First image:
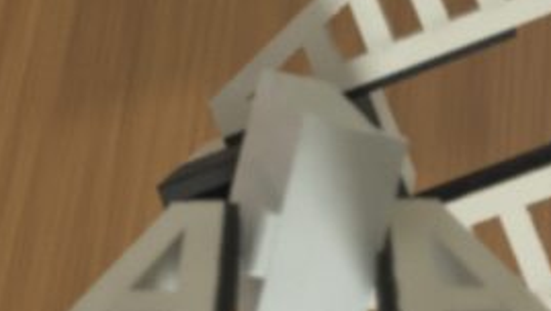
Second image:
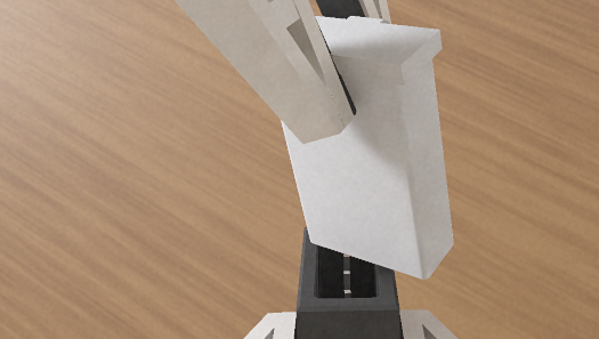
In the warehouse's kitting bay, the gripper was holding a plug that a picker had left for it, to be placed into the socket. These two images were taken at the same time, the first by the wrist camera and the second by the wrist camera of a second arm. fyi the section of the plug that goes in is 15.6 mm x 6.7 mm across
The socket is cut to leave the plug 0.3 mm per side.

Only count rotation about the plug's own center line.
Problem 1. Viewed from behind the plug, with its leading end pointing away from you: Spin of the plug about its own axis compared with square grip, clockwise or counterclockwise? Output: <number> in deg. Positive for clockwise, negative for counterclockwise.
15
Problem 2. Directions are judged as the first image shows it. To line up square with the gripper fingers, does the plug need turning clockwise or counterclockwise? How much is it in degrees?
15° counterclockwise
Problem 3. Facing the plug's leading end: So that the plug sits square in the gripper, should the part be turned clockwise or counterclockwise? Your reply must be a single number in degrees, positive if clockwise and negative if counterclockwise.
15
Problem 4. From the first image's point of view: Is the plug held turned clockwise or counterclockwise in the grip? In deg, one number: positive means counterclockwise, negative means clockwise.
-15
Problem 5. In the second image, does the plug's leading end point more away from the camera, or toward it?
Away
